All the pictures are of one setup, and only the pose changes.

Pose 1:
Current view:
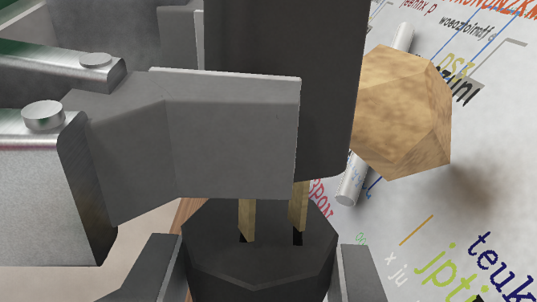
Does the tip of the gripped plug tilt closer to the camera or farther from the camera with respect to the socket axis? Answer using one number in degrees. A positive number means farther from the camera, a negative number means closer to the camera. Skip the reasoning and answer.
-7
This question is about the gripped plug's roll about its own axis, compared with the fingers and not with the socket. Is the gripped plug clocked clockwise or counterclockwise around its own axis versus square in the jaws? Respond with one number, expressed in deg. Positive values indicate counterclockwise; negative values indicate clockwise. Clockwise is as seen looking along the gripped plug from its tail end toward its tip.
29
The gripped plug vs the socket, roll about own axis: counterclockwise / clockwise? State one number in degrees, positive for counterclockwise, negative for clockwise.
26
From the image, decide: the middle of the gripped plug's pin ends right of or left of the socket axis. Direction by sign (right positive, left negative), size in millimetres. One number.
0
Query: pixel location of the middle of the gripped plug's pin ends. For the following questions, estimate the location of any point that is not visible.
(271, 230)

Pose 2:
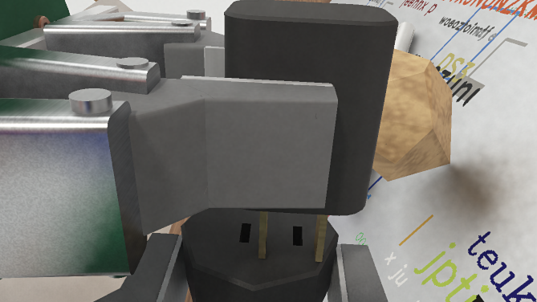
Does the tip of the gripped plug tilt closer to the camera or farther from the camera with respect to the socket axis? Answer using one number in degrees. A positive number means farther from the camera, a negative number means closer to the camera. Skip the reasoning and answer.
-4
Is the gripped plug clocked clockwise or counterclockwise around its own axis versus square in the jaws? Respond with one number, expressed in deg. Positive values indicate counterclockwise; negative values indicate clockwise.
0
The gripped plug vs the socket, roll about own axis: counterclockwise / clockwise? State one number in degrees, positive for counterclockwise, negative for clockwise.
0
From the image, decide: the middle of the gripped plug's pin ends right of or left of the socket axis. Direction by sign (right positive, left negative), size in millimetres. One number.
5
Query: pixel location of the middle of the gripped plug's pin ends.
(290, 252)

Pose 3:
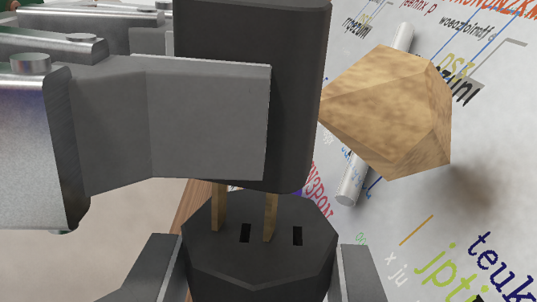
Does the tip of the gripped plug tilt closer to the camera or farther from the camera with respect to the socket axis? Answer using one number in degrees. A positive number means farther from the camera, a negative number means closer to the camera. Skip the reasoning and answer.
-6
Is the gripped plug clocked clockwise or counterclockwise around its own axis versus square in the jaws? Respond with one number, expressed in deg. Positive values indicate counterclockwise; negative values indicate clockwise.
-12
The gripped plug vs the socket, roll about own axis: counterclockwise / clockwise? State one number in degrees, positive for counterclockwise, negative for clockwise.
-12
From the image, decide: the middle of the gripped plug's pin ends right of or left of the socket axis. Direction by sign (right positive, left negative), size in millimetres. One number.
-7
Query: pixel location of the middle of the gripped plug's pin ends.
(243, 230)

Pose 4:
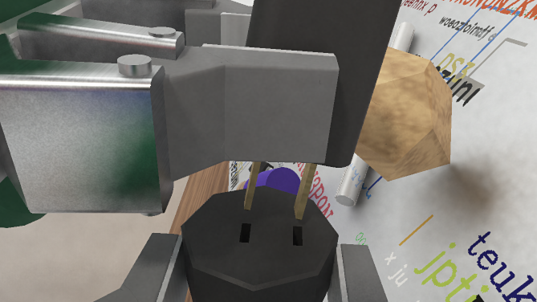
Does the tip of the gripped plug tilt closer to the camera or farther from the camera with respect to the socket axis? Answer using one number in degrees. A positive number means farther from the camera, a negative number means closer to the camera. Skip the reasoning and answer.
-11
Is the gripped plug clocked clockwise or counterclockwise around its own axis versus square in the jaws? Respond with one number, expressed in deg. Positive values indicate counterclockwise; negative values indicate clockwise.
1
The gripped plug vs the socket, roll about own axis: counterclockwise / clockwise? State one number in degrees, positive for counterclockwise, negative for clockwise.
2
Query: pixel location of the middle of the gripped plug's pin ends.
(272, 209)

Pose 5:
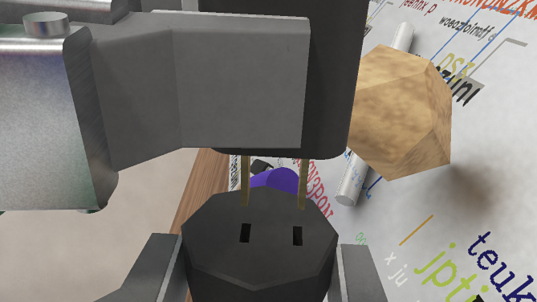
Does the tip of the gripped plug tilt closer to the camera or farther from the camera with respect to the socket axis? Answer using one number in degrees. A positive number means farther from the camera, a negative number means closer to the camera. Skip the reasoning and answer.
0
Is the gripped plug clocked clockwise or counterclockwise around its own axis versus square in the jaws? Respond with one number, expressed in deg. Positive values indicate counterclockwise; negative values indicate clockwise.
0
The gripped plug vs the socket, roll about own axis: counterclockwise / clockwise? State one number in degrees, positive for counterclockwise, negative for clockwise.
0
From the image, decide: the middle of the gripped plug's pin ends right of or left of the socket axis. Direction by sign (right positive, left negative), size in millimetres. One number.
0
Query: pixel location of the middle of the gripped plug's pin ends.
(273, 200)

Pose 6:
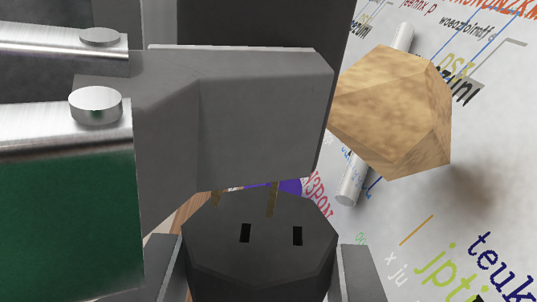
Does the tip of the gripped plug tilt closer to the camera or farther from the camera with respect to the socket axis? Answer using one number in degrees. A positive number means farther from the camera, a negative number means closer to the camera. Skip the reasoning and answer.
5
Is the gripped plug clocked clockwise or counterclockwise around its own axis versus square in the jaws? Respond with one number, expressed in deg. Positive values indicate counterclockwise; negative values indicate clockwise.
-24
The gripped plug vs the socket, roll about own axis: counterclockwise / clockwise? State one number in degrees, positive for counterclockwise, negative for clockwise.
-6
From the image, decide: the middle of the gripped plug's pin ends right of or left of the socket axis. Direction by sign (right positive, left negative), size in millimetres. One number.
-7
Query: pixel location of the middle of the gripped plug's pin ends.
(243, 204)
